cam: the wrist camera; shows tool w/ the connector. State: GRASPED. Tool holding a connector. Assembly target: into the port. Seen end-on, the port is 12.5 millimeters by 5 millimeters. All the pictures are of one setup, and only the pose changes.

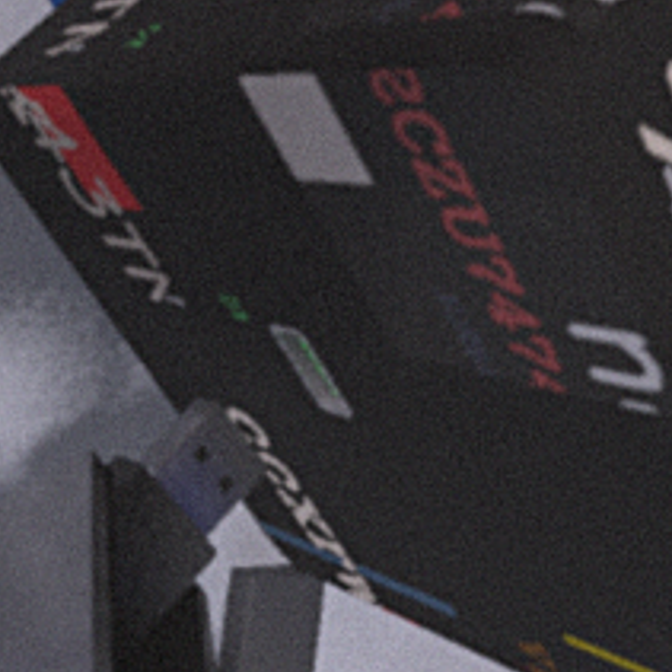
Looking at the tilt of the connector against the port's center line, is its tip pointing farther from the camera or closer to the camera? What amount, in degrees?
Closer, 3 degrees

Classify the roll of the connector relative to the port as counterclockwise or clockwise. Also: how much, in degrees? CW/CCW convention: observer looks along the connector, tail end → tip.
Counterclockwise, 1 degree

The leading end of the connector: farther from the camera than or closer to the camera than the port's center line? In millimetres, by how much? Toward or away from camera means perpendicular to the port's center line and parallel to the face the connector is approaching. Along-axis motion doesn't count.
Farther, 8.2 mm
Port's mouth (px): (311, 371)
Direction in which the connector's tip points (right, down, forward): [0.67, -0.72, 0.18]

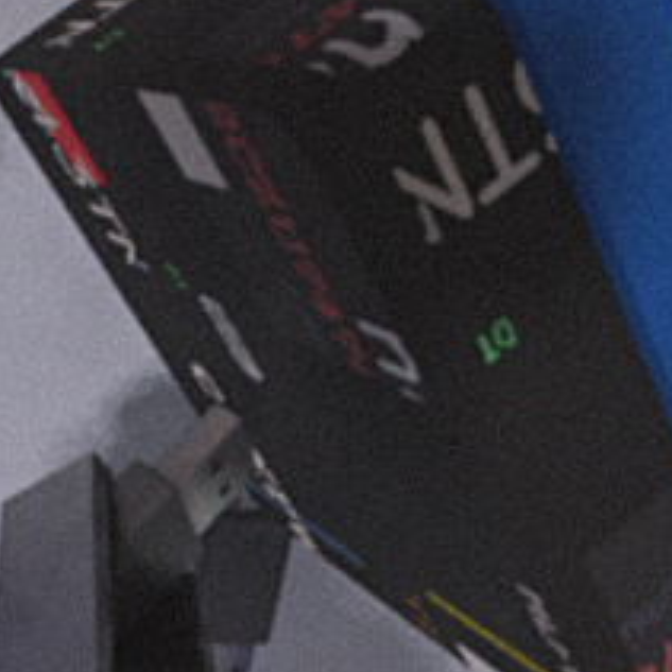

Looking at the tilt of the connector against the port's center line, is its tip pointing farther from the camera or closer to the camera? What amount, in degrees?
Farther, 7 degrees

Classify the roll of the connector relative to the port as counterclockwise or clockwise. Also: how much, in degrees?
Clockwise, 28 degrees

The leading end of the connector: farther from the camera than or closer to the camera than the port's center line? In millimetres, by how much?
Closer, 17.8 mm
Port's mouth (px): (231, 338)
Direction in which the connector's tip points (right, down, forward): [0.69, -0.69, 0.23]

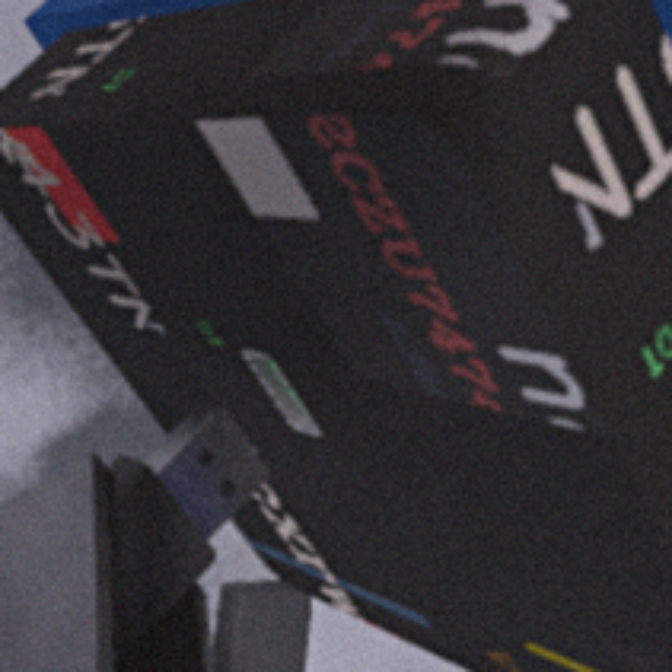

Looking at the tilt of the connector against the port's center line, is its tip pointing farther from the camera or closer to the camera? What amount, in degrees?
0 degrees

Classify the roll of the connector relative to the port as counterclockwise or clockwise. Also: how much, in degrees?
0 degrees

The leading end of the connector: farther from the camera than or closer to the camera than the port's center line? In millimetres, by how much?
0.0 mm
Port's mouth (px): (281, 393)
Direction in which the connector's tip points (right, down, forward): [0.69, -0.69, 0.23]

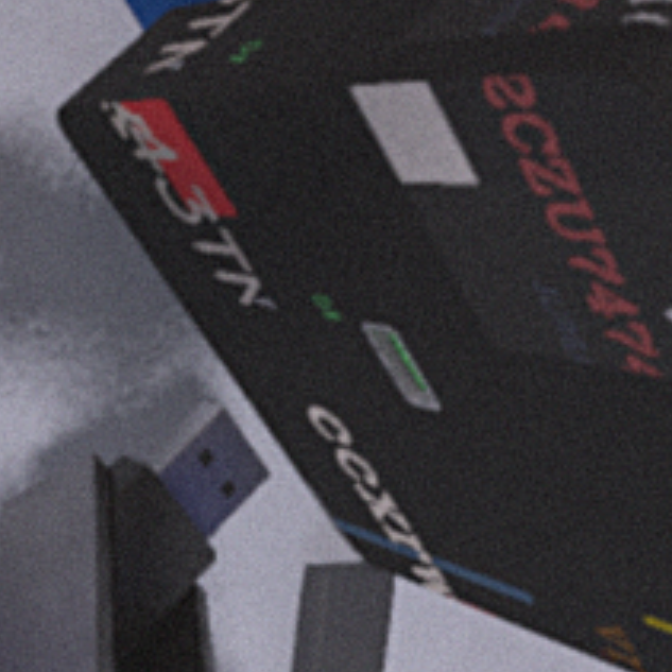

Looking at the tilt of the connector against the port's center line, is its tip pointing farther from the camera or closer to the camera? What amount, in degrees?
0 degrees

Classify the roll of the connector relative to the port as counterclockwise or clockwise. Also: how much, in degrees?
Clockwise, 1 degree

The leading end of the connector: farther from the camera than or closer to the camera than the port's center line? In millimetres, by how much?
Farther, 2.5 mm
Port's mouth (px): (401, 366)
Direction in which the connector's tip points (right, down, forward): [0.69, -0.69, 0.23]

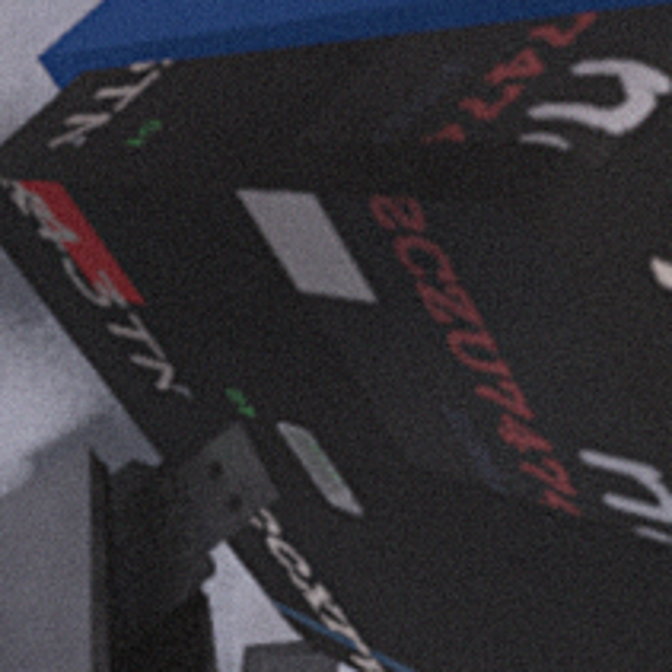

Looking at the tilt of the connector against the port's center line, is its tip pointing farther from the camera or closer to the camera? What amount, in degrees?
Farther, 4 degrees

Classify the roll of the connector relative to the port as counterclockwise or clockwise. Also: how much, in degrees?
Counterclockwise, 1 degree

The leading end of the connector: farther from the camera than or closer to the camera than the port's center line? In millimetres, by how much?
Farther, 12.2 mm
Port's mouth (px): (320, 468)
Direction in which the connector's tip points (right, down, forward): [0.75, -0.60, 0.28]
